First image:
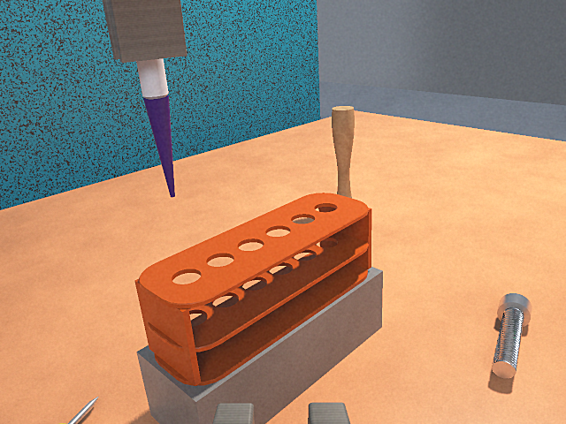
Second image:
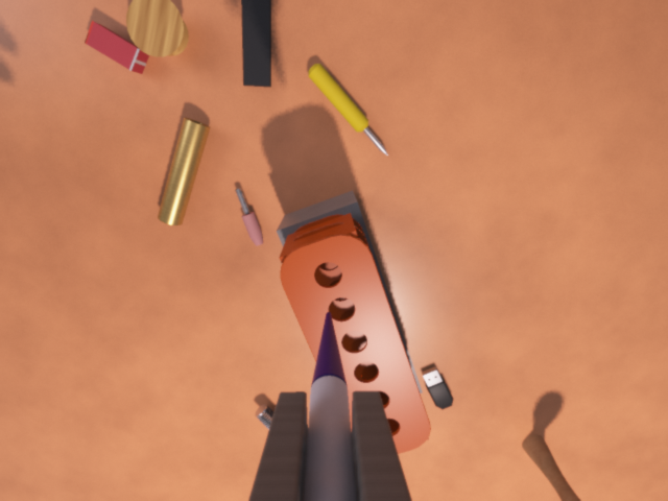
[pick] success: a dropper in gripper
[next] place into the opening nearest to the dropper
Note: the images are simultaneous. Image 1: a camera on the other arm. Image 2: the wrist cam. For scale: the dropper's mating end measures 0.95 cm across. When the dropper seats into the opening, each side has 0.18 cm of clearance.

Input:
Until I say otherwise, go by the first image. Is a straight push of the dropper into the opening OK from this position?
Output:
Yes. It's lined up and straight, so guide it straight in.
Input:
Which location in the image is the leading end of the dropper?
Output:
x=172, y=196
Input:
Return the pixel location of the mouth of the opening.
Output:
x=186, y=276
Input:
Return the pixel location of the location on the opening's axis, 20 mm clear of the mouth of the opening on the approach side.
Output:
x=179, y=236
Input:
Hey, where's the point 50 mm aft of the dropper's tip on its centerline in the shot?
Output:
x=151, y=71
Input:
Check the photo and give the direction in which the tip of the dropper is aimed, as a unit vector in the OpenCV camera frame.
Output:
[0.07, 0.91, 0.40]
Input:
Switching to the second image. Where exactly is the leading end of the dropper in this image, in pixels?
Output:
x=328, y=314
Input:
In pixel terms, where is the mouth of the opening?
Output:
x=328, y=275
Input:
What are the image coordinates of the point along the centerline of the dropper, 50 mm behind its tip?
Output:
x=329, y=416
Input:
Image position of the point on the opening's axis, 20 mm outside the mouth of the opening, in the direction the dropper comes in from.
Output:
x=328, y=293
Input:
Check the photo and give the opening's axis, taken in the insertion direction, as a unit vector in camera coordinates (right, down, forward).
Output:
[-0.01, -0.31, 0.95]
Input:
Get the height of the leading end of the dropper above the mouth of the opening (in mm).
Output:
38.3 mm
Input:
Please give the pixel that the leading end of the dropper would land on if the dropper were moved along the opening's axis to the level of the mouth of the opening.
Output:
x=328, y=274
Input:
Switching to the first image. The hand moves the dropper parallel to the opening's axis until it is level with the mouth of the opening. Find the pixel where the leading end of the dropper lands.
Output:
x=185, y=276
